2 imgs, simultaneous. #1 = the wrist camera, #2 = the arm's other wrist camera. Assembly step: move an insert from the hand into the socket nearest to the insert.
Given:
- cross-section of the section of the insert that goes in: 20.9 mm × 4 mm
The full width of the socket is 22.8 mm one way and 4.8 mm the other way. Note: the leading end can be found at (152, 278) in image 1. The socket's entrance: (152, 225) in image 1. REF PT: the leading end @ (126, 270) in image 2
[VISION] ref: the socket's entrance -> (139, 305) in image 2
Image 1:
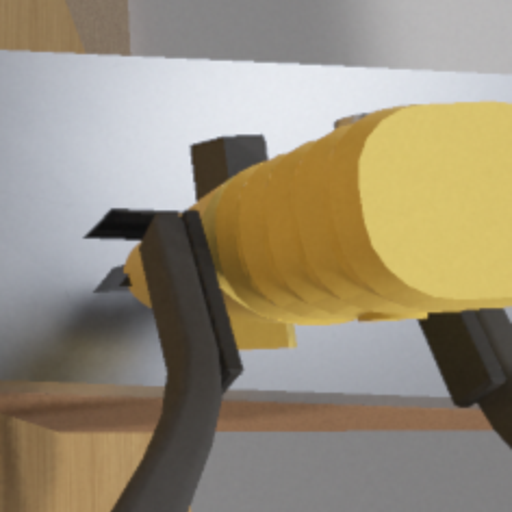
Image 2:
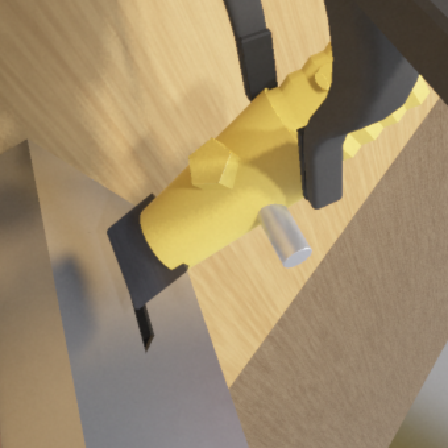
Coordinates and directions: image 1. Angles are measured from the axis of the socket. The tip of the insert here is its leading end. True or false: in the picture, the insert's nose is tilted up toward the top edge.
True
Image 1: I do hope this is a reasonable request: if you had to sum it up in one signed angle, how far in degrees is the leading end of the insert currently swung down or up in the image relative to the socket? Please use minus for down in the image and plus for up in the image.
+8.5°
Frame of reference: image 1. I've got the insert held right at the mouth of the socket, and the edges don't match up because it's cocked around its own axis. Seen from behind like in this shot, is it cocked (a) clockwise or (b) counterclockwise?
b
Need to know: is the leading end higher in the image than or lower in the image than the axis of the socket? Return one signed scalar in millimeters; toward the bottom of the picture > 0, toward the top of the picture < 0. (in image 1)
11
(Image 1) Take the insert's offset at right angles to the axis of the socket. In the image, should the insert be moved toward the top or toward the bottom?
Top
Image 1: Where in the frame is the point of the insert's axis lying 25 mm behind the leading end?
(218, 262)
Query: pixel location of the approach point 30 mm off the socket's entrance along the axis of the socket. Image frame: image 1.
(235, 164)
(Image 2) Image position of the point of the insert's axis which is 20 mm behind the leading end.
(195, 215)
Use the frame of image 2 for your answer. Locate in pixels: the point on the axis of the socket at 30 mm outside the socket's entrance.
(249, 238)
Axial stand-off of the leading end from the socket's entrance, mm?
5 mm
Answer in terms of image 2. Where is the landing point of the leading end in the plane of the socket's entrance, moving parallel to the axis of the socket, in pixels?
(106, 282)
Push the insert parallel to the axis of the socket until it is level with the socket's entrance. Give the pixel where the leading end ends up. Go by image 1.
(140, 285)
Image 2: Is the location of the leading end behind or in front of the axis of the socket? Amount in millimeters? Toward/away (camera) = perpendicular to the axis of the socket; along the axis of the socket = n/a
in front, 8 mm
